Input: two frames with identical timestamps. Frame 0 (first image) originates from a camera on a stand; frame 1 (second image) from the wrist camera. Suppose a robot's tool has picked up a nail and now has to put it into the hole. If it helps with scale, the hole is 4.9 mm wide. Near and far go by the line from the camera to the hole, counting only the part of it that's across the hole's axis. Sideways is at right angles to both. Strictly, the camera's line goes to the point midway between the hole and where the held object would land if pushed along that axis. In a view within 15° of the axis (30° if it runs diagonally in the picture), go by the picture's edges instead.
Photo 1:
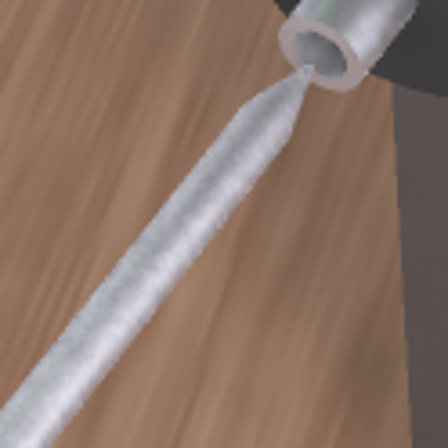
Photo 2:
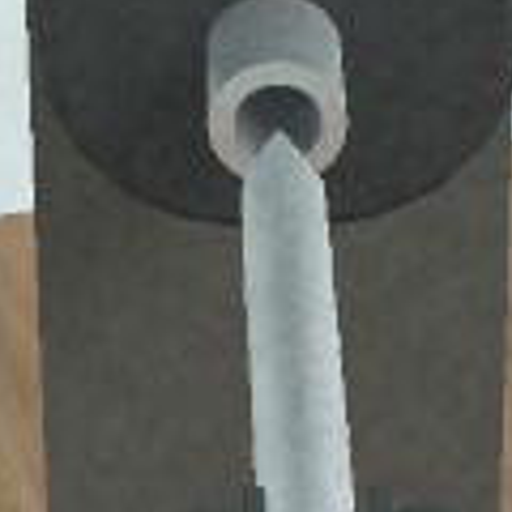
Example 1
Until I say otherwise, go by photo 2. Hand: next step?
It's lined up and straight, so slide it straight in.
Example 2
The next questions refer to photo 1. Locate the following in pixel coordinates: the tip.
[309, 66]
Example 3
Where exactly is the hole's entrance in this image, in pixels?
[320, 54]
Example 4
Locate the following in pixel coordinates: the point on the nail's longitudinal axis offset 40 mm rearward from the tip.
[24, 430]
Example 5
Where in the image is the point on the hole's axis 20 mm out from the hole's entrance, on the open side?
[183, 226]
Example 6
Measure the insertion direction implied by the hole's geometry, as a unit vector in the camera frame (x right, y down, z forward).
[0.47, -0.64, 0.61]
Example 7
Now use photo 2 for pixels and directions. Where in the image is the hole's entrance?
[277, 124]
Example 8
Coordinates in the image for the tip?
[278, 135]
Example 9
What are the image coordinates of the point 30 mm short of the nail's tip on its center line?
[300, 440]
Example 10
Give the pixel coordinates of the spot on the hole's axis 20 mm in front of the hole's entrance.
[288, 314]
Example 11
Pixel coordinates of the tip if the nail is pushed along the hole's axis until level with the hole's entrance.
[277, 121]
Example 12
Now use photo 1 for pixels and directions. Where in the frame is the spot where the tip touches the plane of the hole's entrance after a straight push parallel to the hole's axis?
[320, 53]
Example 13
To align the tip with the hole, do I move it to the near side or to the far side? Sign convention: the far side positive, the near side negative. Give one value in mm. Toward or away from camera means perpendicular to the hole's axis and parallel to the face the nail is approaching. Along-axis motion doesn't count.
0
